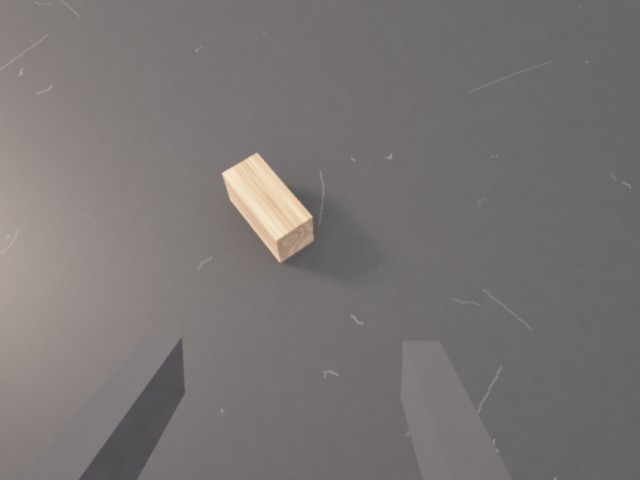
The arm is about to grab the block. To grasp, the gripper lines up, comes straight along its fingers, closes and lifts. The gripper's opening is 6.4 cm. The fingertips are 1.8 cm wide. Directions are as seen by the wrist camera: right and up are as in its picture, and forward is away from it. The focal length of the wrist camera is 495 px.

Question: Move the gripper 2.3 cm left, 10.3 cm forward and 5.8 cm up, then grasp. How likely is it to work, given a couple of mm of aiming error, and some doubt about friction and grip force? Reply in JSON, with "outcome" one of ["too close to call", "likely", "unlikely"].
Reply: {"outcome": "likely"}

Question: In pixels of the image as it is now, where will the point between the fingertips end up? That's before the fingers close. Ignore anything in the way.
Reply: (257, 197)

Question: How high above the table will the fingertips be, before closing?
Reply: 1.2 cm

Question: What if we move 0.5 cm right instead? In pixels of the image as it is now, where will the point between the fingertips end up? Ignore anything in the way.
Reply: (308, 365)
